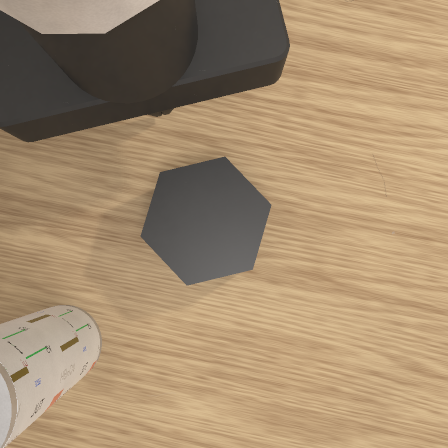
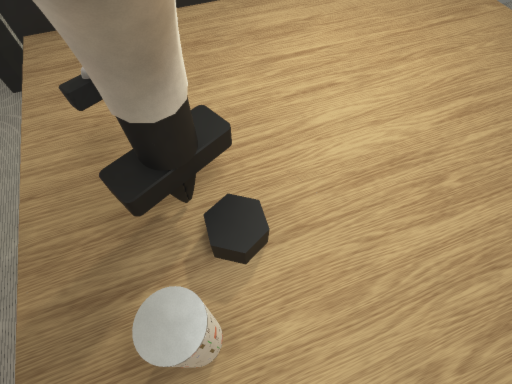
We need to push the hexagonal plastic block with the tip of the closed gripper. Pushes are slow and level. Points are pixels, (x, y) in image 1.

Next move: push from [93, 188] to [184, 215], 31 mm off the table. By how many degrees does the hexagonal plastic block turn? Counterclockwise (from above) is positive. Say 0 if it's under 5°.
0
